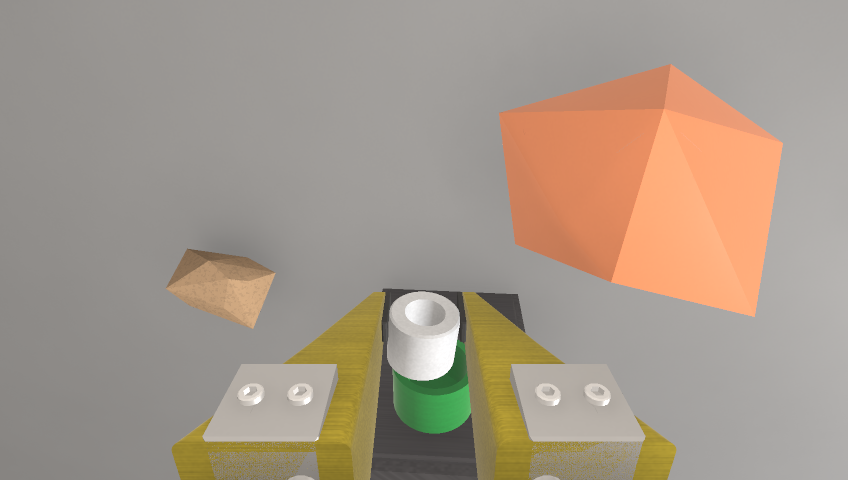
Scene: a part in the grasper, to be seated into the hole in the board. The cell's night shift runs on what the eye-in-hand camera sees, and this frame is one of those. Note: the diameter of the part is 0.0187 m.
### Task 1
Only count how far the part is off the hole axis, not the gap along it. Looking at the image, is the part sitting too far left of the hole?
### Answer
Yes

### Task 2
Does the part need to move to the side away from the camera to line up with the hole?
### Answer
Yes

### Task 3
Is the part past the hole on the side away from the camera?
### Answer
No

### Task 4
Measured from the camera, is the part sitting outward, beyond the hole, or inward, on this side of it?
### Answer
Inward

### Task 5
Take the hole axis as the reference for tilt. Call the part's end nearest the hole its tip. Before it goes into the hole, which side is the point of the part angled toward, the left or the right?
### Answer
It's angled toward the left.
